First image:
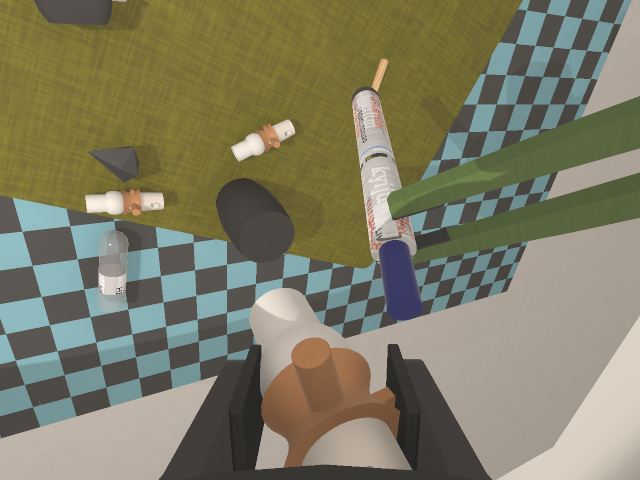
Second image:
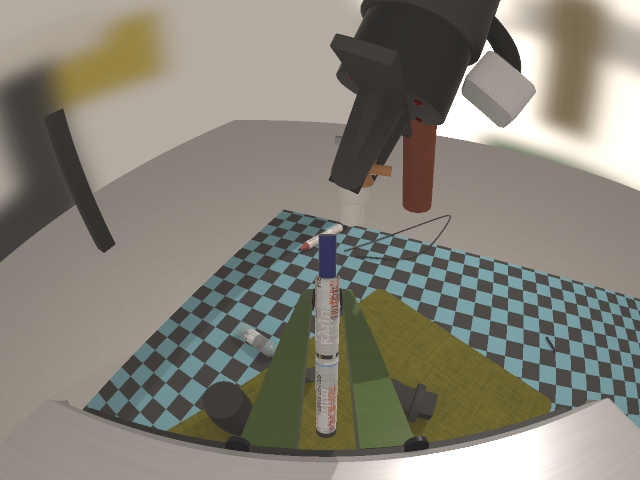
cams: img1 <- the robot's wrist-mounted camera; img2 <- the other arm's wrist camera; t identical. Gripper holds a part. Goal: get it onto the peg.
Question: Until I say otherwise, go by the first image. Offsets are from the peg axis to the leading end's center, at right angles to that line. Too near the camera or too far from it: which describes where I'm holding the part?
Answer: Too near the camera.

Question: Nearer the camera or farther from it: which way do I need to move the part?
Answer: Farther from it.

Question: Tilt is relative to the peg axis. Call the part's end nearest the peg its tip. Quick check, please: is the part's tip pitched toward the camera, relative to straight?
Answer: No

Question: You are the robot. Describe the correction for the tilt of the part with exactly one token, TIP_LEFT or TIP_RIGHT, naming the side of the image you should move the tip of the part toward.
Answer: TIP_RIGHT

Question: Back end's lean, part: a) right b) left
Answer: a

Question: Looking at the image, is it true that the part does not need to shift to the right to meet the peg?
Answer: No
